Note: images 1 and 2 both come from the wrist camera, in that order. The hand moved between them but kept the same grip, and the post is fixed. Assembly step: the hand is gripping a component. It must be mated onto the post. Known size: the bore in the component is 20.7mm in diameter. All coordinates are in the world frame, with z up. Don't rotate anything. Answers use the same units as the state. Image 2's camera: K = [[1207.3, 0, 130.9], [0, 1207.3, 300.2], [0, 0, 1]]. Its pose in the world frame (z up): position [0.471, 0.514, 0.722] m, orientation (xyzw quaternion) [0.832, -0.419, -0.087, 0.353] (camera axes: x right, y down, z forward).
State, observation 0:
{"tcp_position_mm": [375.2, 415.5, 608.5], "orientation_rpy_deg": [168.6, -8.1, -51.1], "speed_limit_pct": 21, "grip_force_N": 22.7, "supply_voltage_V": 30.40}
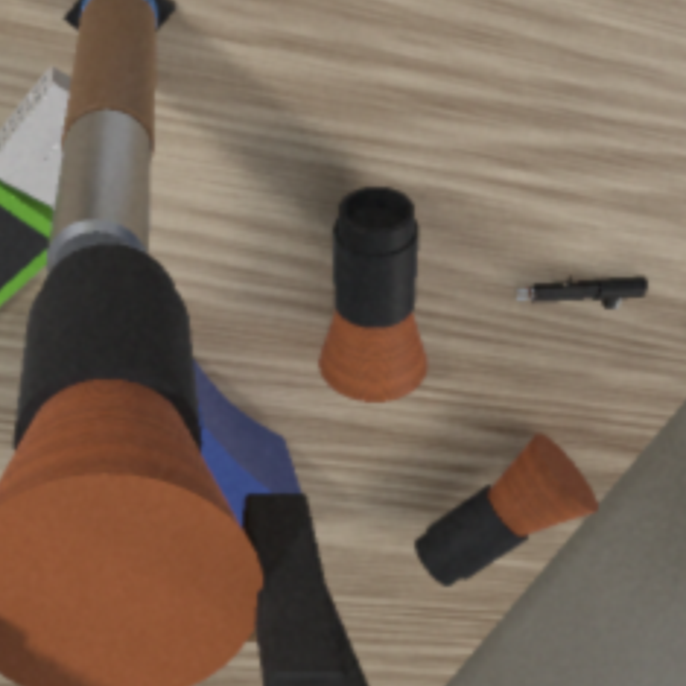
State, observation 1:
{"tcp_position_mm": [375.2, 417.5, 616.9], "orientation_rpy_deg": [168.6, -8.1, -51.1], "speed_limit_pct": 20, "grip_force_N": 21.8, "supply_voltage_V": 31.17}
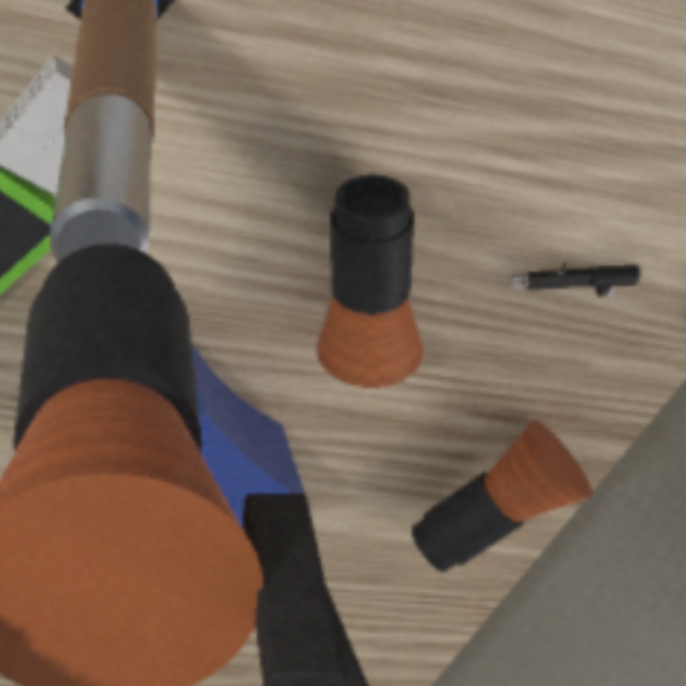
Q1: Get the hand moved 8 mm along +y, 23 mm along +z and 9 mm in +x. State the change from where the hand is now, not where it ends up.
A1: [9.0, 8.0, 23.0]
